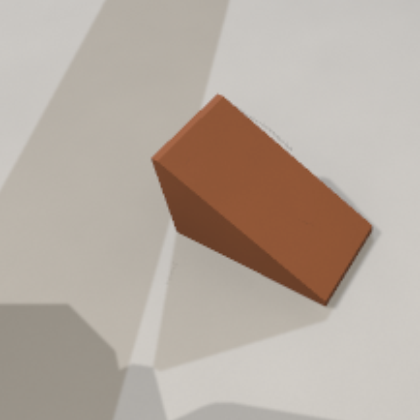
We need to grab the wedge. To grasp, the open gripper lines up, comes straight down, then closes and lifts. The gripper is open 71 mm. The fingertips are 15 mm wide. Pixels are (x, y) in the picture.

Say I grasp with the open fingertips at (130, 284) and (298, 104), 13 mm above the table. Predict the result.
It's held firmly, and lifts cleanly.
